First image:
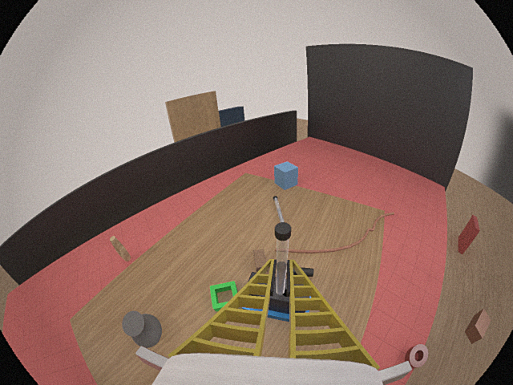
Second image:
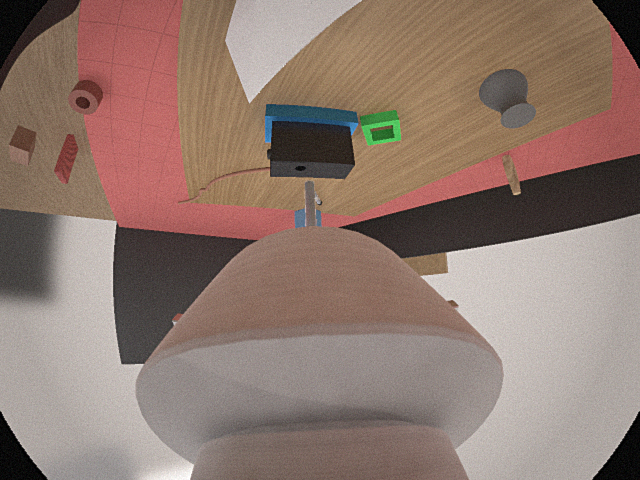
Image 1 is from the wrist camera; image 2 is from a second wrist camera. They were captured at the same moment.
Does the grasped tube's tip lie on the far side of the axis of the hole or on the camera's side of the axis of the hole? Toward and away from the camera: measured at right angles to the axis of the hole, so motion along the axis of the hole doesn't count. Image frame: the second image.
Camera's side

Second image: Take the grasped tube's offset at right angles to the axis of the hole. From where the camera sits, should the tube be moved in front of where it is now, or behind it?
behind
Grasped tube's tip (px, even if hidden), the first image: (280, 291)
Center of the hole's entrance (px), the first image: (286, 292)
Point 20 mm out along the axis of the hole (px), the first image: (287, 285)
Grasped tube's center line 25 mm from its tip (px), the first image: (280, 281)
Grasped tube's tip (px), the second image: (309, 181)
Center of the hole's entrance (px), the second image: (300, 168)
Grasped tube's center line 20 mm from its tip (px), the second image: (310, 204)
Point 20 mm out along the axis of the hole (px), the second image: (301, 188)
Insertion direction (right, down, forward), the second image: [-0.05, -0.98, 0.17]
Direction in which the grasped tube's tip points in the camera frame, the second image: [-0.05, -0.98, 0.17]
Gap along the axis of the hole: 0.016 m
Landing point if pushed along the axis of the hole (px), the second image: (308, 165)
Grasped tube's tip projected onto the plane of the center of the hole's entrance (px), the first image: (279, 297)

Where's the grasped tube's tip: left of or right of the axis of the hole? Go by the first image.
Left

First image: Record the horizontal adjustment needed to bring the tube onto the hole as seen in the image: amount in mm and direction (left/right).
7 mm right
